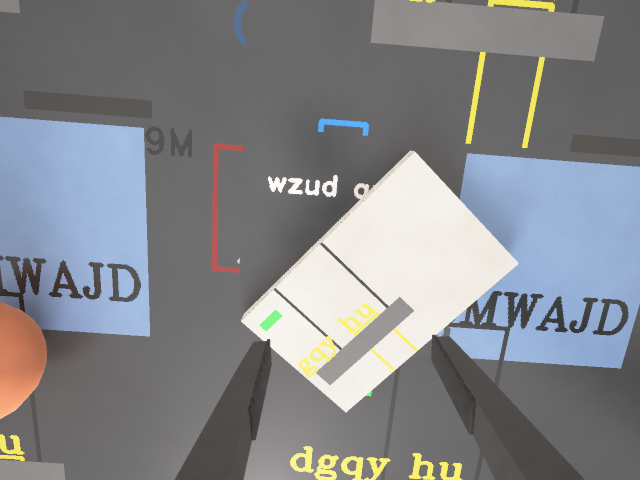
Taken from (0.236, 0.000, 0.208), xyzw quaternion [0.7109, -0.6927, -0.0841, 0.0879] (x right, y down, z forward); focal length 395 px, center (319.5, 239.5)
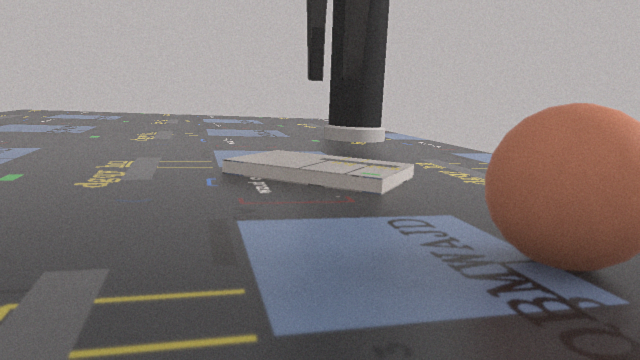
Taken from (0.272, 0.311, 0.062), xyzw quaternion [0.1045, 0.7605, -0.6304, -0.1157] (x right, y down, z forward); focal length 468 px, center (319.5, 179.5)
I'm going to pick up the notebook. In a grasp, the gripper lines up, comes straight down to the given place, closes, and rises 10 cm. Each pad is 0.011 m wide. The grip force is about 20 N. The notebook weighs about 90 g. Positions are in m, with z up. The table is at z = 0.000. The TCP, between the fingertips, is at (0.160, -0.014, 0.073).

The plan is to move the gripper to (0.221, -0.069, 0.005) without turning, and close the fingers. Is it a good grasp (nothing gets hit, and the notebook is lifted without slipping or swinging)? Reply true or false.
false

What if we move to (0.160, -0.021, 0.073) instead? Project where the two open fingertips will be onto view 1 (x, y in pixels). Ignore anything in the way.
(288, 352) and (449, 347)

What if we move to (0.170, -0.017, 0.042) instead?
(285, 295) and (420, 291)
